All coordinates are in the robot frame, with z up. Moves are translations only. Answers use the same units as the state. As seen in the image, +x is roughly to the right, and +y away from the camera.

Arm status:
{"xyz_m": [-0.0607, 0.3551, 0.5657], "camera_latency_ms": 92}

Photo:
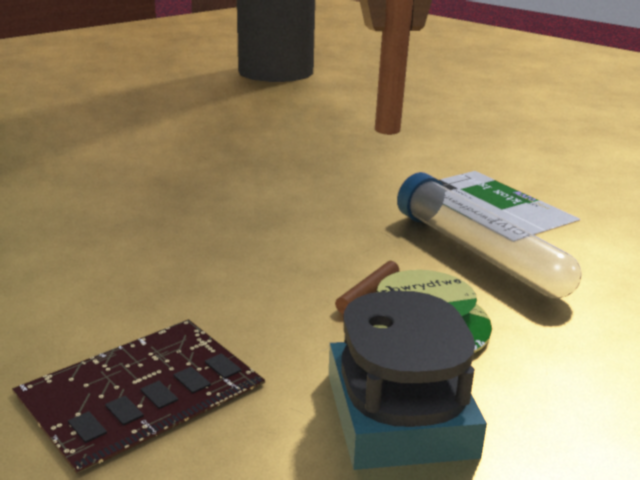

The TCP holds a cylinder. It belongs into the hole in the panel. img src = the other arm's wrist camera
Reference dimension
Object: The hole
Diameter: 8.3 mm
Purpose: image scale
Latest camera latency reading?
92 ms
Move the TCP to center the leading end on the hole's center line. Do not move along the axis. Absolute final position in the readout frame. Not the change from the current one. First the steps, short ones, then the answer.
Now at [-0.0607, 0.3551, 0.5657]
Move by [0.0019, -0.0031, 0.0000]
x: -0.0607 + 0.0019 = -0.0588
y: 0.3551 - 0.0031 = 0.3520
z: 0.5657 + 0.0000 = 0.5657
Answer: [-0.0588, 0.3520, 0.5657]
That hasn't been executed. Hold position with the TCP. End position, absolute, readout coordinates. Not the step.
[-0.0607, 0.3551, 0.5657]
